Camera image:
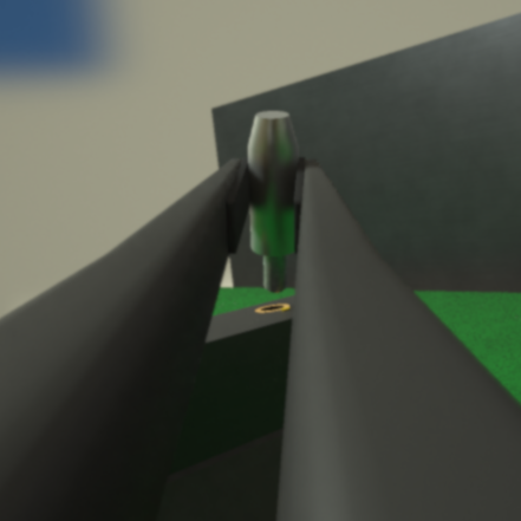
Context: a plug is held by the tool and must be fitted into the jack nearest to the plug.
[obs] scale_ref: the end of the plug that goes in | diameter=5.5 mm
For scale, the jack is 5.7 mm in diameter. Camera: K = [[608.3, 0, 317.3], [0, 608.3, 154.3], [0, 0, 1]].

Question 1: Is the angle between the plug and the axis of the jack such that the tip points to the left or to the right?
left
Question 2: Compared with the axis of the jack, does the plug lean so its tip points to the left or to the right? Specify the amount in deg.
left, 5°
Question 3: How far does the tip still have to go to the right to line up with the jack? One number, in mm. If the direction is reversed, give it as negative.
-1
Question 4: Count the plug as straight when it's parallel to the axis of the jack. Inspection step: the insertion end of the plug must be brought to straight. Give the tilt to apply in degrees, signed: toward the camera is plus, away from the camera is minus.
21°
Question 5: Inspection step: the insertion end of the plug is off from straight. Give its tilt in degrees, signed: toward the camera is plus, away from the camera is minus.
-21°
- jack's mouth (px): [272, 308]
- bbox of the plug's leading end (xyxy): [268, 284, 284, 292]
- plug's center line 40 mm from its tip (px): [272, 122]
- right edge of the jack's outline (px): [284, 306]
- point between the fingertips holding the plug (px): [274, 179]
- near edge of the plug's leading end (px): [276, 292]
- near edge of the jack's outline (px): [272, 310]
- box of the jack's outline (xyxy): [260, 305, 284, 311]
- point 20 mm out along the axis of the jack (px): [261, 223]
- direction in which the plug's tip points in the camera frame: [0.00, 0.96, 0.29]
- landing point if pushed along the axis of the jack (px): [278, 308]
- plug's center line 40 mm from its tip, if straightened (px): [255, 120]
